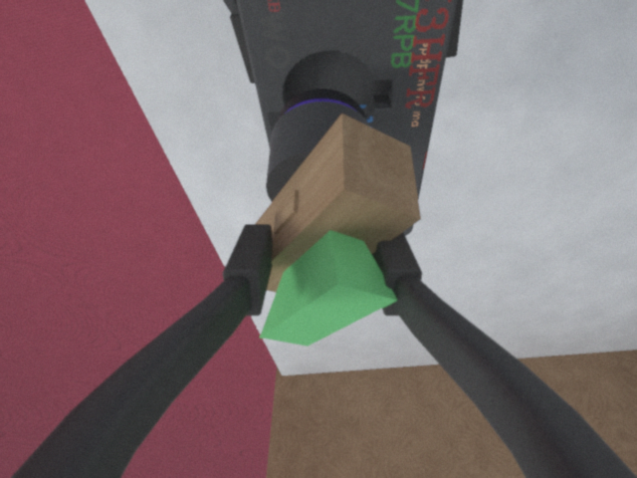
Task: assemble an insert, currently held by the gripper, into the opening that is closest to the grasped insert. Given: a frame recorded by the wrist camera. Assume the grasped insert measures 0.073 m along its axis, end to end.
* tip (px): [322, 124]
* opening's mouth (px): [330, 97]
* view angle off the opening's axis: 33°
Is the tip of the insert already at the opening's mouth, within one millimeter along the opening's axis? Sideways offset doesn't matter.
no
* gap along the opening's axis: 13.4 mm
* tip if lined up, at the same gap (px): [329, 120]
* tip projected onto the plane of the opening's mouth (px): [323, 102]
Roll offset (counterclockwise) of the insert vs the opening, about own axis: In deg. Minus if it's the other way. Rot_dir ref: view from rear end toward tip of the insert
-34
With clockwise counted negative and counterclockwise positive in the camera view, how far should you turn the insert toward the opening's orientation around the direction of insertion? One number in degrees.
+34°
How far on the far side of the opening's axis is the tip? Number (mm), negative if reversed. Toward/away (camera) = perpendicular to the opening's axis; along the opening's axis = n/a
+1.9
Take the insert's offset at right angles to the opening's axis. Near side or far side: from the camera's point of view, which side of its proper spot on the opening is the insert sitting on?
Far side
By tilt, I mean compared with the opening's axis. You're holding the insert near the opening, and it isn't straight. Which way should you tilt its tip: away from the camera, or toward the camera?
away
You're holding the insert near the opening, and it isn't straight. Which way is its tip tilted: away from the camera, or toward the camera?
toward
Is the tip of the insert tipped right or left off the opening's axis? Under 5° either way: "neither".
neither
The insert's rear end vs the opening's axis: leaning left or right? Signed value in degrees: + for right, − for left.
+1
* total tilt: 5°
